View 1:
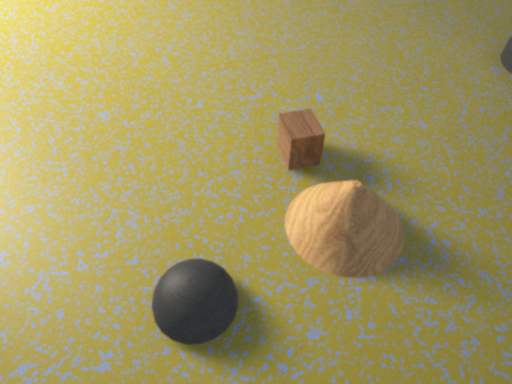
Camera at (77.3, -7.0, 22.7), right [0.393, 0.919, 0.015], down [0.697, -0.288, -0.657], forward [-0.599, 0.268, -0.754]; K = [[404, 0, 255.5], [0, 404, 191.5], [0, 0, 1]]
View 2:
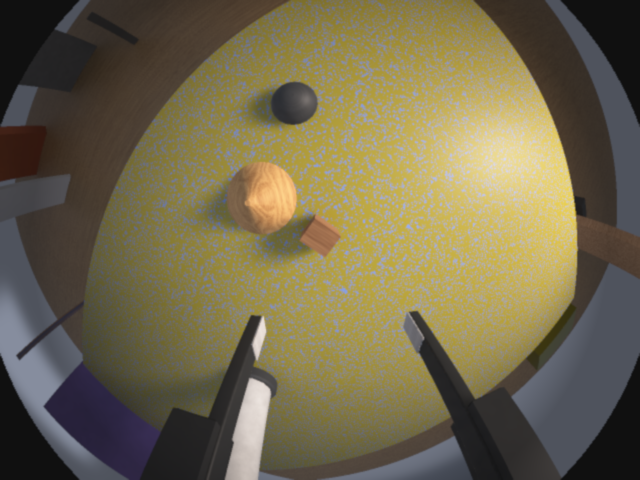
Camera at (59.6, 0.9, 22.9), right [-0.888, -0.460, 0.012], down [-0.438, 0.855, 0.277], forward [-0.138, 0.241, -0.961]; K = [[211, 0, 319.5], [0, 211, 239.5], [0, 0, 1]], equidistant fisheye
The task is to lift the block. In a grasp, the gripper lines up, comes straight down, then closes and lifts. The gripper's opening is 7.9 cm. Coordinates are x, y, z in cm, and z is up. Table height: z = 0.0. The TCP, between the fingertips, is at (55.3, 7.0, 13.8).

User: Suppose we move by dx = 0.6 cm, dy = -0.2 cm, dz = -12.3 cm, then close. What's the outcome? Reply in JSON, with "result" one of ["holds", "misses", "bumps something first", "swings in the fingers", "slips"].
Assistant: {"result": "slips"}

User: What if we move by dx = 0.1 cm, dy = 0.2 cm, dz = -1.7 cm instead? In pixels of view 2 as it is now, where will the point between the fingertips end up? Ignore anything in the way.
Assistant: (331, 310)

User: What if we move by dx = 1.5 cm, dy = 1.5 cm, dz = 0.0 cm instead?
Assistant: (299, 333)

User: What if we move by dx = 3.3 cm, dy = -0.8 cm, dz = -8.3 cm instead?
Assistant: (299, 241)

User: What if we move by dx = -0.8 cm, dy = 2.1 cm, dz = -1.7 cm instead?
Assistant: (329, 334)
